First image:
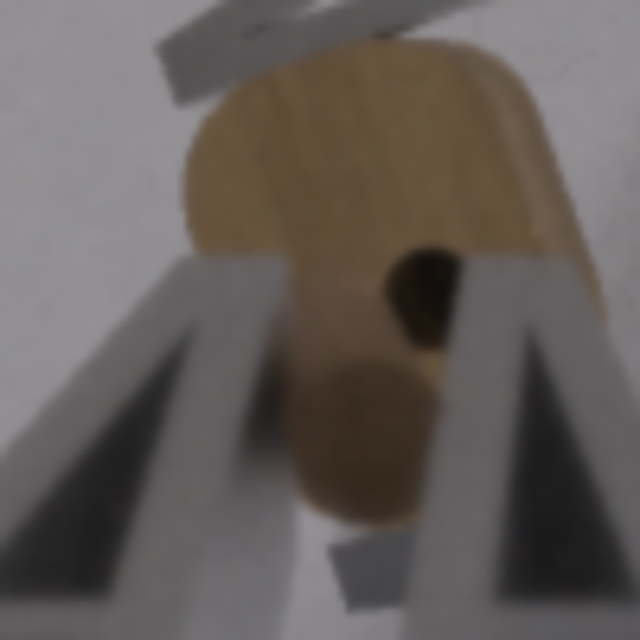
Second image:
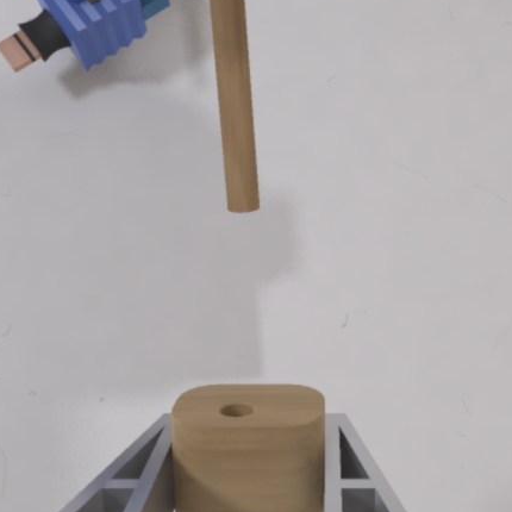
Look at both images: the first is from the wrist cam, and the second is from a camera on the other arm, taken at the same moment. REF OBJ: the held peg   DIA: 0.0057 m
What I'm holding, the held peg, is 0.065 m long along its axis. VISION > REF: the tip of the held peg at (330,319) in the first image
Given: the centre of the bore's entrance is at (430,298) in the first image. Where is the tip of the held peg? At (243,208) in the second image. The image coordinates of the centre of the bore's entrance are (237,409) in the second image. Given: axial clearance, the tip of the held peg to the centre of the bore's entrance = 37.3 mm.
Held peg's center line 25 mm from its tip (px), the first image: (342,355)
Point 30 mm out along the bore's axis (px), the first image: (383,334)
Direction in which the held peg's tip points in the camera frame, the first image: [-0.10, 0.13, 0.99]
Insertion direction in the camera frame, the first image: [0.02, 0.12, 0.99]
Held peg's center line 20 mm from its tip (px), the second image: (234,93)
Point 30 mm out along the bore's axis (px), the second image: (233,250)
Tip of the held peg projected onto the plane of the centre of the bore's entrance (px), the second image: (248,405)
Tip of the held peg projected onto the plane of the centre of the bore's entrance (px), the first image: (396,277)
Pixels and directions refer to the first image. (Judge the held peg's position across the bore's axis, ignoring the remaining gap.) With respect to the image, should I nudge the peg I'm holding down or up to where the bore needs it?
down
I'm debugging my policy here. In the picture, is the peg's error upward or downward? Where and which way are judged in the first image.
Upward
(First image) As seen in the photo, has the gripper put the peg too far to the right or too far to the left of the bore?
It has put it too far to the left.
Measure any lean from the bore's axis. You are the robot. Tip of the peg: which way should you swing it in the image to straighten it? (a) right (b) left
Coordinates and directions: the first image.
a
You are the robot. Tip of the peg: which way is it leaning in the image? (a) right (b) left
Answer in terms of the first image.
b
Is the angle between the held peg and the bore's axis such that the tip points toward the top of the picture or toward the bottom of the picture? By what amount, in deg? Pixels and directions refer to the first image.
0°
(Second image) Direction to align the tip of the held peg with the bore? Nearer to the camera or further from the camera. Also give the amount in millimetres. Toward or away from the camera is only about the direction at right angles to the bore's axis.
1.3 mm nearer
